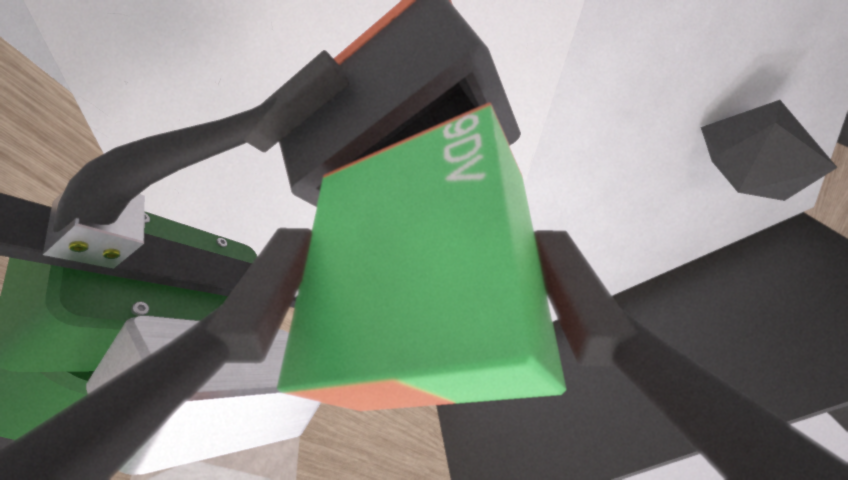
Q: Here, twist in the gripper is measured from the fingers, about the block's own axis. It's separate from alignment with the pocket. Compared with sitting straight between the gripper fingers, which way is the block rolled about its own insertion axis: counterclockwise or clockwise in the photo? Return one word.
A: counterclockwise

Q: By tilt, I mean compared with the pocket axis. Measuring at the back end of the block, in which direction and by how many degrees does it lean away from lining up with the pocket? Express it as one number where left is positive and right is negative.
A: +20°

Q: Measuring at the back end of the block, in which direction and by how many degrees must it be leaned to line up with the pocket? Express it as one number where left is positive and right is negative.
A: -20°

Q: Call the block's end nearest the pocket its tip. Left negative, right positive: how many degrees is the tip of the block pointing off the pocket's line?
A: 20°

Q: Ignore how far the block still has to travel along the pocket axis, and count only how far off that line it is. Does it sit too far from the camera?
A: No.

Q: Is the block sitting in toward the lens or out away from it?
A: in

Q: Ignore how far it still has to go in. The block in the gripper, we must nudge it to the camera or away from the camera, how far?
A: Away from the camera, 7.0 mm.

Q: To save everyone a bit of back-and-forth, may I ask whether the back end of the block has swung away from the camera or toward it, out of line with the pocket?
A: Toward

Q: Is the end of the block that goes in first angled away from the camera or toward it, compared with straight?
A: away
